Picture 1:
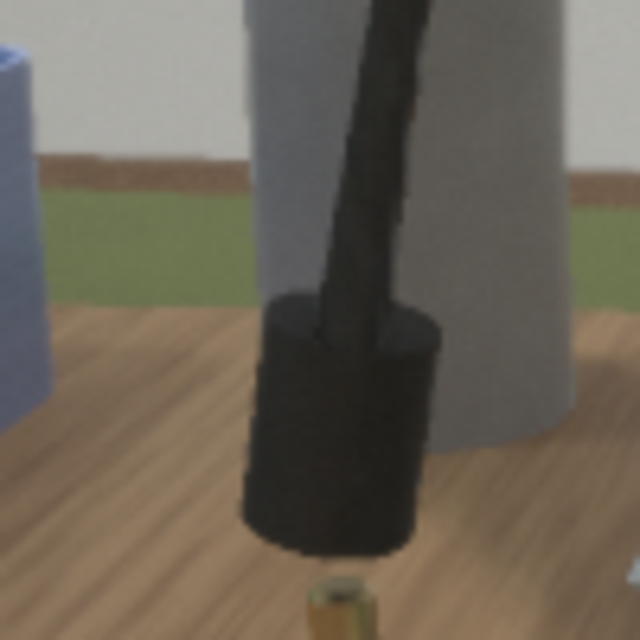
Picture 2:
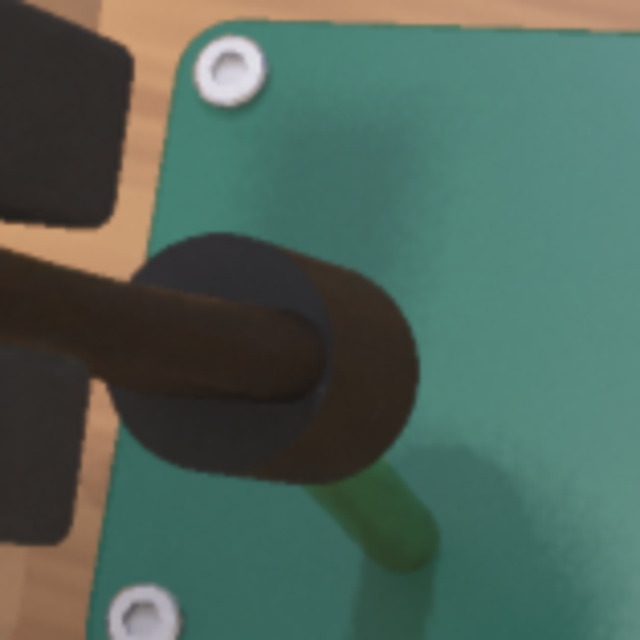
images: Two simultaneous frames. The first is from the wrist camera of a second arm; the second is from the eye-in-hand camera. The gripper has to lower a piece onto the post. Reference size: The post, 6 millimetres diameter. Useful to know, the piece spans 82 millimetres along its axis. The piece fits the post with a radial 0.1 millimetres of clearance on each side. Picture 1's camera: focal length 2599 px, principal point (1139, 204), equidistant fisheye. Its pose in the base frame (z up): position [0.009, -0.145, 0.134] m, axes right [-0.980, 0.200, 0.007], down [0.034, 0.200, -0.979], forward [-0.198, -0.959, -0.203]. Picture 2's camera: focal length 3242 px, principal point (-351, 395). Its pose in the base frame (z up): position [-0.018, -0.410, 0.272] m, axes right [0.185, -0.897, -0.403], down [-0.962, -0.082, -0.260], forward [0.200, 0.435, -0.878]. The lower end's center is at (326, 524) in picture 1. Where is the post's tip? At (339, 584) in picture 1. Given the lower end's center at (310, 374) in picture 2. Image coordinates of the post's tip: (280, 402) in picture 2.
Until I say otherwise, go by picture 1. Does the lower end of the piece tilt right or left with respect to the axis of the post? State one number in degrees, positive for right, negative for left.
-11

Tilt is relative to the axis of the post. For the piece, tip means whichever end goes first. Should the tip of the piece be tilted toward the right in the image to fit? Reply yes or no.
yes

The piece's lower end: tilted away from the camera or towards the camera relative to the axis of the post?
Away

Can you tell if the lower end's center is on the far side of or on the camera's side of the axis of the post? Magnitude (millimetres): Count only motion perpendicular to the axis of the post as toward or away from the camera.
Far side, 3.0 mm

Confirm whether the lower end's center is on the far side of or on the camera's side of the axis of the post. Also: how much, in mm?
Far side, 3.0 mm
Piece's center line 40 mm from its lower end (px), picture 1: (390, 66)
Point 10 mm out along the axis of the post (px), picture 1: (330, 470)
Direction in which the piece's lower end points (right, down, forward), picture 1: [-0.22, 0.95, 0.23]
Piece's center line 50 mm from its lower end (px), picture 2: (10, 306)
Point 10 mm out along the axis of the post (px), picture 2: (245, 363)
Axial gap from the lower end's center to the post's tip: 4.4 mm
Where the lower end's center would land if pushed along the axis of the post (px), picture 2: (325, 391)
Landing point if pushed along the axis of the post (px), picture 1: (331, 573)

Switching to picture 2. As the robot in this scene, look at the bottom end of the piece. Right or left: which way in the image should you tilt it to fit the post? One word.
left

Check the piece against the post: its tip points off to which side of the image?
Right
